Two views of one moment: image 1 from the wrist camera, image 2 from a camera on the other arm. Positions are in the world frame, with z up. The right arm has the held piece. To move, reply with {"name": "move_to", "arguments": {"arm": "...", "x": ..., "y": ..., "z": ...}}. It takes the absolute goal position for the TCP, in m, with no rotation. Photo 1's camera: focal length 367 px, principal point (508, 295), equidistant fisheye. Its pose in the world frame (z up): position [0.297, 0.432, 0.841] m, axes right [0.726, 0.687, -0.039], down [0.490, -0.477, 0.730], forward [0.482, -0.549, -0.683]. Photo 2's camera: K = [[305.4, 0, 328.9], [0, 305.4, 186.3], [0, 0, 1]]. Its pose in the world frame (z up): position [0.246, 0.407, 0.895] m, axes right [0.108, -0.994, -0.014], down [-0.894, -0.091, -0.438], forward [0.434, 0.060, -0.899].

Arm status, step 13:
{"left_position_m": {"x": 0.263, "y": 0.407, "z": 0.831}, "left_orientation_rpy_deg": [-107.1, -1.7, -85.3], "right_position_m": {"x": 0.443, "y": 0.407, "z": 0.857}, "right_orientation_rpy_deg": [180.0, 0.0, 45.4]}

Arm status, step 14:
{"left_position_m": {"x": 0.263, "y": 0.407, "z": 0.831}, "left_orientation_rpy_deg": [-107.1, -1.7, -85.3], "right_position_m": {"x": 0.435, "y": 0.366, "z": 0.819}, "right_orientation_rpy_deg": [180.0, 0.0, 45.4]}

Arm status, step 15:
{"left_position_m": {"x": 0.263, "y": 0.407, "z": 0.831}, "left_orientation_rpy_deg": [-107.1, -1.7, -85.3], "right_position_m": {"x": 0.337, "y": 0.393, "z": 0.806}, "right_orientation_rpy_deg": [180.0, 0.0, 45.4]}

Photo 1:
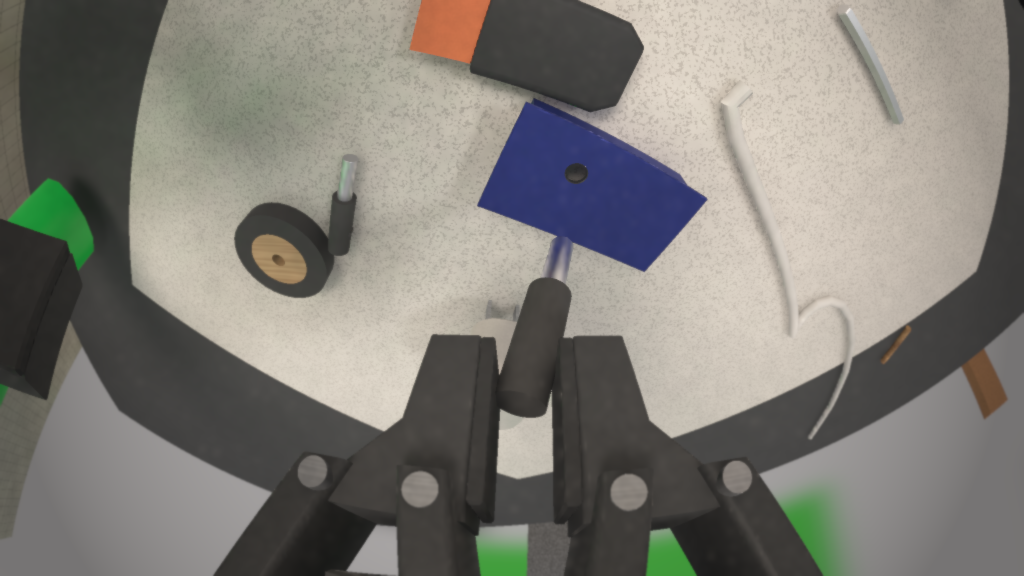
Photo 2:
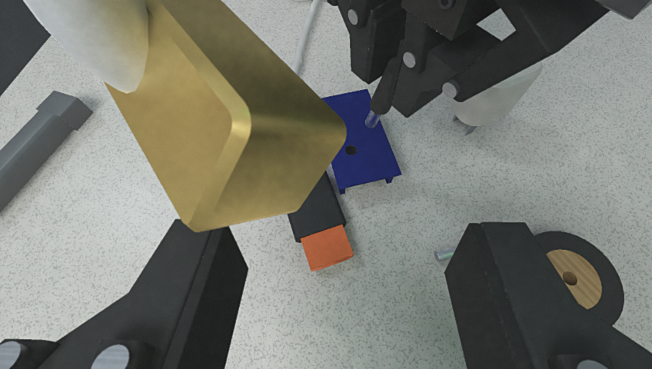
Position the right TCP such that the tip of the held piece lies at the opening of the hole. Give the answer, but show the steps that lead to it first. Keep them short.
Now at {"x": 0.337, "y": 0.393, "z": 0.806}
Move by {"x": 0.000, "y": 0.008, "z": -0.025}
x: 0.337 + 0.000 = 0.337
y: 0.393 + 0.008 = 0.401
z: 0.806 - 0.025 = 0.781
Answer: {"name": "move_to", "arguments": {"arm": "right", "x": 0.337, "y": 0.401, "z": 0.781}}

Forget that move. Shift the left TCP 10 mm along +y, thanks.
{"name": "move_to", "arguments": {"arm": "left", "x": 0.263, "y": 0.417, "z": 0.831}}

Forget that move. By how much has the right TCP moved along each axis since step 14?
{"x": -0.098, "y": 0.027, "z": -0.013}

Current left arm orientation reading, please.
[-107.1, -1.7, -85.3]
